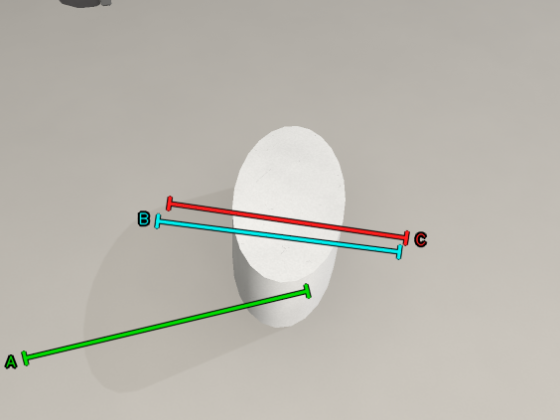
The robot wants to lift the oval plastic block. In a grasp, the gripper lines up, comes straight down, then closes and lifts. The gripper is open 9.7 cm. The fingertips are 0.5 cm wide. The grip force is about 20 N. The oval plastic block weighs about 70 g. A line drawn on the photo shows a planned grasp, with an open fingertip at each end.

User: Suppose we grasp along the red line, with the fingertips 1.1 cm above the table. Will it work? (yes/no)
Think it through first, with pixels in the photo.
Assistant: Open fingertips: (169, 203) and (406, 238)
Way in: clear.
The fingers overlap it by 1.8 cm from their tips.
Width at the pads: 4.1 cm
Once gripped, the pads press on it head-on.
Weight: about 70 g
Center of mass: (287, 219), 0.2 cm horizontally from the middle of where it's gripped
The pads can hold that.
Answer: yes
